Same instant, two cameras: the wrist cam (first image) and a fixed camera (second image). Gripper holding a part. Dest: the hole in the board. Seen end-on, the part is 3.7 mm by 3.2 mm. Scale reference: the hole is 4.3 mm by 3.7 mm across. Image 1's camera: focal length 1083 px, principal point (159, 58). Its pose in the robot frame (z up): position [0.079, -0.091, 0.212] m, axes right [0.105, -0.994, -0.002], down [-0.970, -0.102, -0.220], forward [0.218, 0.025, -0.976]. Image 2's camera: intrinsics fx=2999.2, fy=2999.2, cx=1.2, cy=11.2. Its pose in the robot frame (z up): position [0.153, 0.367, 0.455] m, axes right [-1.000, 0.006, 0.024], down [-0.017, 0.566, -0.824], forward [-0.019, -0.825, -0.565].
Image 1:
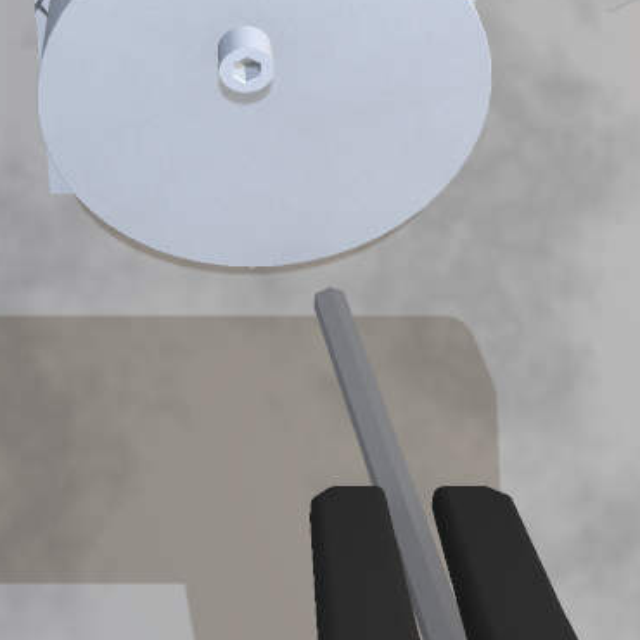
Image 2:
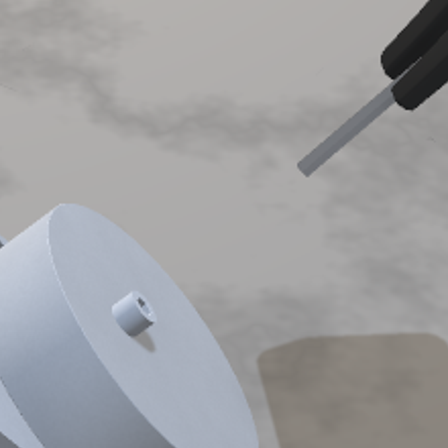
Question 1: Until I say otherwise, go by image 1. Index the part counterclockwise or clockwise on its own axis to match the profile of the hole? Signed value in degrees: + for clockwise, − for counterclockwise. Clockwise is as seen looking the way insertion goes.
0
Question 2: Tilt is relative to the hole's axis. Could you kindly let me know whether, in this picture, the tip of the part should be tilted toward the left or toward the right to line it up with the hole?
The tip should be tilted toward the right.
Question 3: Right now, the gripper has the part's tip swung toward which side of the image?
Left
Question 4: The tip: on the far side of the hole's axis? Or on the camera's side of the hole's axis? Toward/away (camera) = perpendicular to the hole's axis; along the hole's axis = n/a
far side
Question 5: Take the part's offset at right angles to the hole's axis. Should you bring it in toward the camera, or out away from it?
In toward the camera
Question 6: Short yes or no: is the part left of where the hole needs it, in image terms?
No
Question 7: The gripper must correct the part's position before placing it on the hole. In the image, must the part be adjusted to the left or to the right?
To the left
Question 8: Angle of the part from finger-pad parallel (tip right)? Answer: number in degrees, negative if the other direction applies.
-8
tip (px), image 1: (328, 297)
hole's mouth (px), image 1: (246, 70)
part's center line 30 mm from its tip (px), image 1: (417, 557)
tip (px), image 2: (301, 170)
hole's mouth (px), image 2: (144, 306)
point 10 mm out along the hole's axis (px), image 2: (182, 279)
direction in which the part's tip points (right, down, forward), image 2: [-0.73, 0.65, 0.19]
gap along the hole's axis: 0.0420 m
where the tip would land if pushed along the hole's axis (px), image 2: (140, 287)
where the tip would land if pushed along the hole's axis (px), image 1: (290, 70)
